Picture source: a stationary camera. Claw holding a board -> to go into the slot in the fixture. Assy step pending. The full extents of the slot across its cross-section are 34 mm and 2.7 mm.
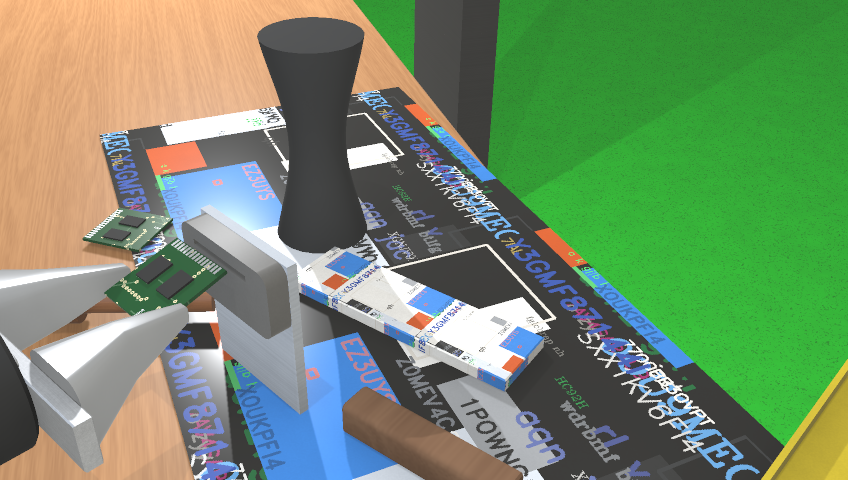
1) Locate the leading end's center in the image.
(201, 254)
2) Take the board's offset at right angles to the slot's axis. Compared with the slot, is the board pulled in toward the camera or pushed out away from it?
Pushed out
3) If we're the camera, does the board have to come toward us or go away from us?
toward us
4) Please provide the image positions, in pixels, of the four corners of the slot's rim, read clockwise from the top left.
(193, 238), (244, 276), (245, 282), (194, 244)
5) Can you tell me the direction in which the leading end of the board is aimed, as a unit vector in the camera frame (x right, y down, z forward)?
[0.66, -0.60, 0.45]
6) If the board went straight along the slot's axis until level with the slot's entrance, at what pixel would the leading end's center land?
(207, 252)
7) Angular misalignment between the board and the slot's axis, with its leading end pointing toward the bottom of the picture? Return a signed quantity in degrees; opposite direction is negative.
-13
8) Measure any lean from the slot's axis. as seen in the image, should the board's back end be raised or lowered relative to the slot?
it should be raised.
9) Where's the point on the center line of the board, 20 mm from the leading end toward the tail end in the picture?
(159, 287)
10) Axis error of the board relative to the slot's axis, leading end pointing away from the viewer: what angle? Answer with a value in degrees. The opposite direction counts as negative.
-8
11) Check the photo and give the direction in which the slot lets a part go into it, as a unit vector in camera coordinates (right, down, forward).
[0.70, -0.38, 0.60]
